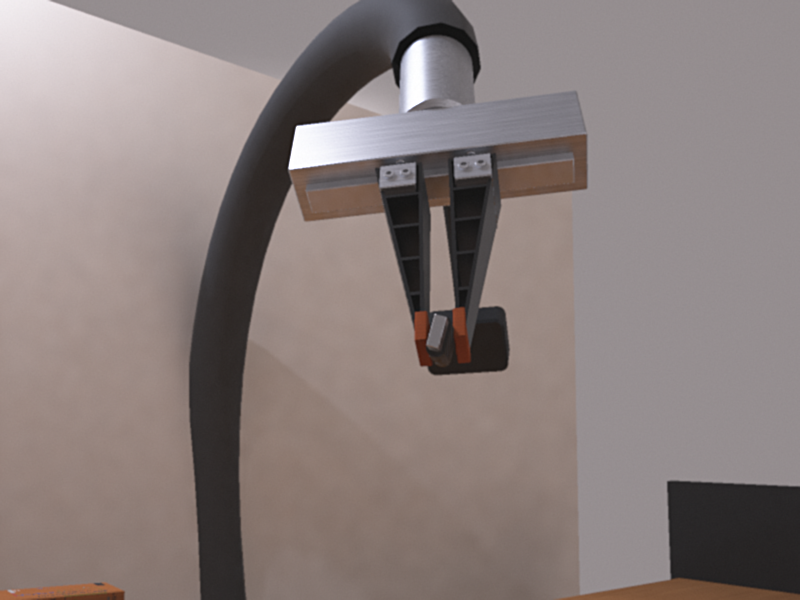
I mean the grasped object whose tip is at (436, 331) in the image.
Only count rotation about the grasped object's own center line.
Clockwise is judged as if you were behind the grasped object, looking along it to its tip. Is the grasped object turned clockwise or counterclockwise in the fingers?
counterclockwise
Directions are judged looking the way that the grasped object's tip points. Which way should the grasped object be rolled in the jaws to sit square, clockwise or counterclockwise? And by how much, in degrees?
clockwise, 20°
